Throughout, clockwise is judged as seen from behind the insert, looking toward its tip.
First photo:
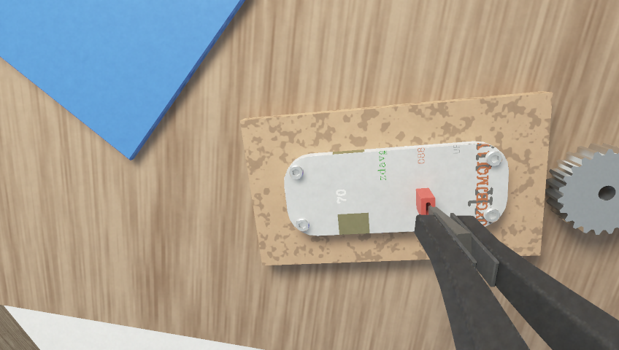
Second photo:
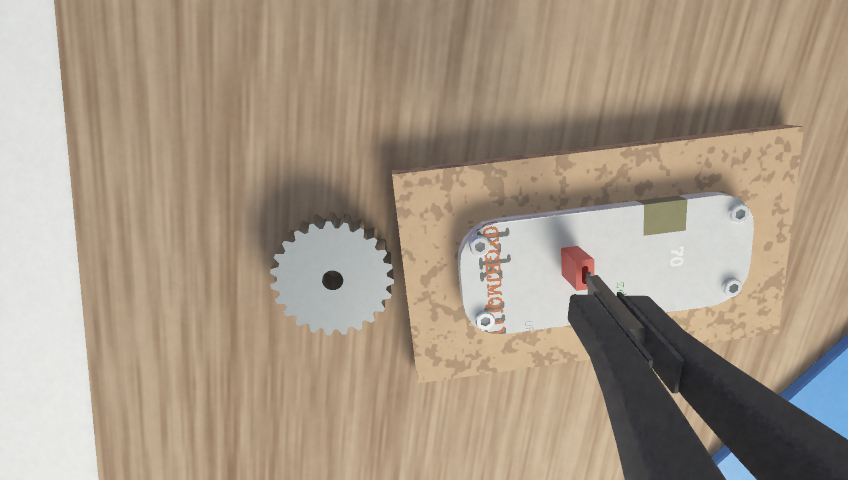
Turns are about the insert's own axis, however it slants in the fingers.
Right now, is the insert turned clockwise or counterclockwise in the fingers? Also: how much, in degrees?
counterclockwise, 7°
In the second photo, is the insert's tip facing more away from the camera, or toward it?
away
